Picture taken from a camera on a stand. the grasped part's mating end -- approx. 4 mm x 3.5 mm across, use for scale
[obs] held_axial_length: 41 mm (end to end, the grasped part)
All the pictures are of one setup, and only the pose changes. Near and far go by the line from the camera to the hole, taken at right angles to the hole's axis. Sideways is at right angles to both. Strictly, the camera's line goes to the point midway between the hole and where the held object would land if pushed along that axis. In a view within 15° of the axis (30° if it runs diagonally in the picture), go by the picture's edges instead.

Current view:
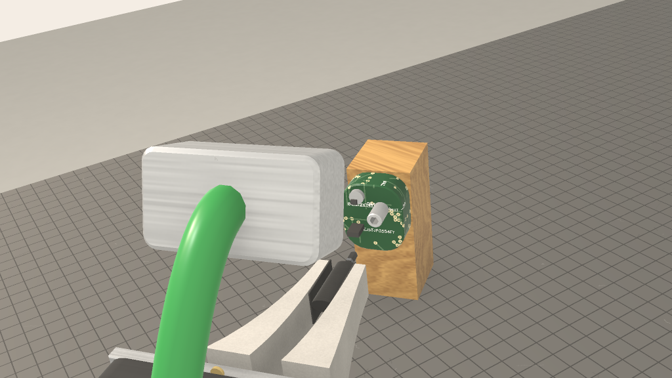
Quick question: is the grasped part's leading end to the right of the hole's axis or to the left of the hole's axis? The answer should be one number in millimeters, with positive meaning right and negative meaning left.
0.0
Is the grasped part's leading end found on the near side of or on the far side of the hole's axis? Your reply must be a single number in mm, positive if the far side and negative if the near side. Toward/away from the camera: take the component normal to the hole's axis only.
0.0
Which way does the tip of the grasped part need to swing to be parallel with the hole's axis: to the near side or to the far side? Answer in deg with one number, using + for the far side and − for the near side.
0

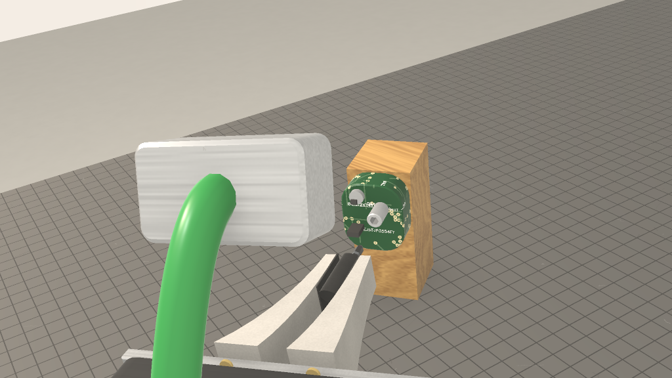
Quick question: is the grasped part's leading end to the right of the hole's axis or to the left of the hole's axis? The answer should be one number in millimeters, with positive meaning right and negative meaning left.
+0.9
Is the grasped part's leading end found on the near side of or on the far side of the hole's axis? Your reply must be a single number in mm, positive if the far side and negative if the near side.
-0.8
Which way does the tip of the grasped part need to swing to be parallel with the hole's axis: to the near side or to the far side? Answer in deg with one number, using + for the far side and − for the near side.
-1

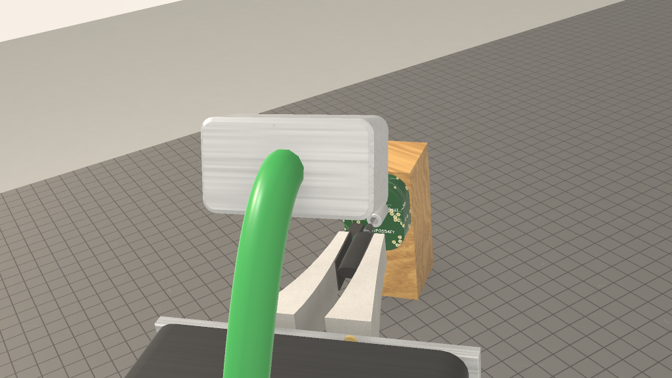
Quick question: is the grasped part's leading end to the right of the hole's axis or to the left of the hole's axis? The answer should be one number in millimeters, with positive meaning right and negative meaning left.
-0.4
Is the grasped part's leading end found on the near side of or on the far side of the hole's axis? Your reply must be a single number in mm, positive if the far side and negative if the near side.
+1.0
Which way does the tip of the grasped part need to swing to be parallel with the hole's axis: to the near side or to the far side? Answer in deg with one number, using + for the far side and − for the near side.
-2

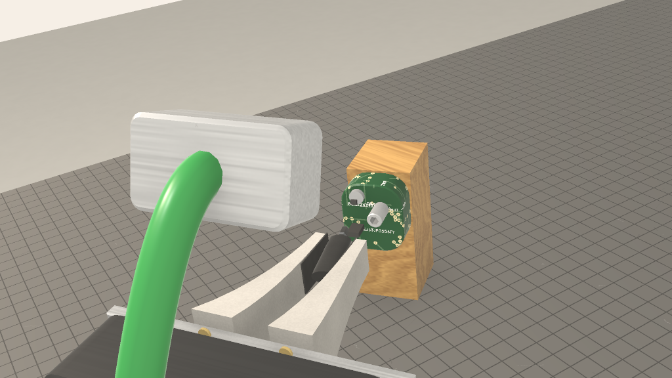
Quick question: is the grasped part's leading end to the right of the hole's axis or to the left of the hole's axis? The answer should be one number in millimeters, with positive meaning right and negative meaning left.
-9.6
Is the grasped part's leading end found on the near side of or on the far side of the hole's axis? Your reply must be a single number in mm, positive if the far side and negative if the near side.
-1.1
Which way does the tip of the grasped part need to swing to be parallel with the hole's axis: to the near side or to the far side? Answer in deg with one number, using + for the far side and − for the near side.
-4

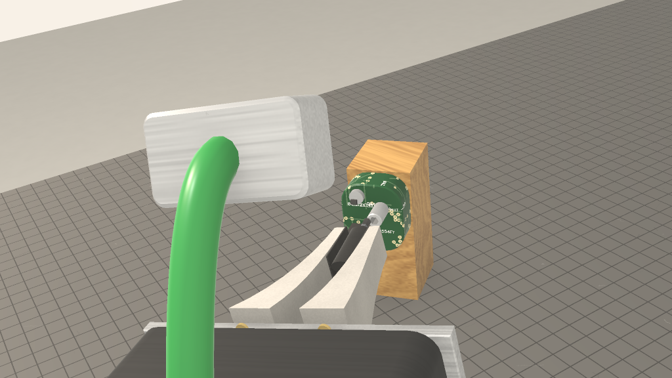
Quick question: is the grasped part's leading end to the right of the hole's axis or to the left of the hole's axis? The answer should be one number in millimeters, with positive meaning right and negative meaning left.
-2.7
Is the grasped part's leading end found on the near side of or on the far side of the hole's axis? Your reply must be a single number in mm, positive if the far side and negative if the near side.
-4.2
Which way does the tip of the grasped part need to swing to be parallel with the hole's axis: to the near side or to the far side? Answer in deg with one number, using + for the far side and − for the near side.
-1

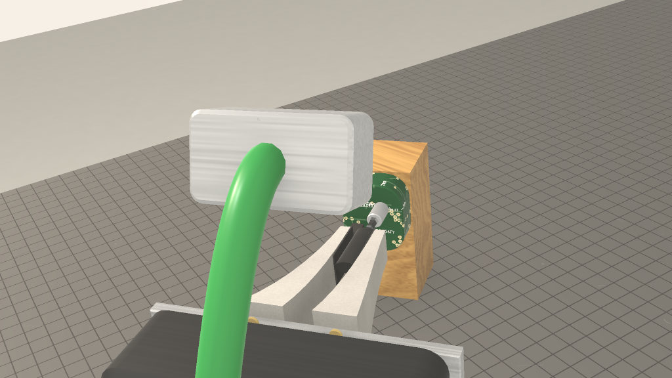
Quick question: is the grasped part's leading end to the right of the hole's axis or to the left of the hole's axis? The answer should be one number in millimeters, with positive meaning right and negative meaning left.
0.0
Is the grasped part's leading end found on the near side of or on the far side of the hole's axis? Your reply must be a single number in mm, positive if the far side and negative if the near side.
-0.1
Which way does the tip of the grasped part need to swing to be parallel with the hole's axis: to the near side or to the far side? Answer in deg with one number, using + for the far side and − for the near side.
0

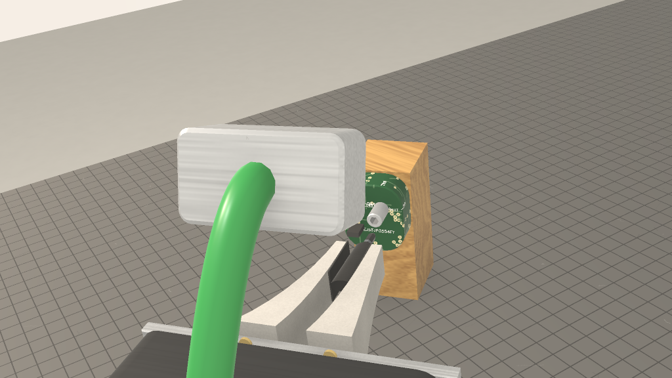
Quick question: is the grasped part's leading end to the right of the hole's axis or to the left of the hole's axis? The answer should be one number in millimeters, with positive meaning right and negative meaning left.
+3.0
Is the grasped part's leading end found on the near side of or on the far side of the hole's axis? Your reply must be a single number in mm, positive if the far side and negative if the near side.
+0.4
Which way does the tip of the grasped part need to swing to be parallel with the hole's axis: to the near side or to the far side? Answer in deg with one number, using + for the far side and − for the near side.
+3
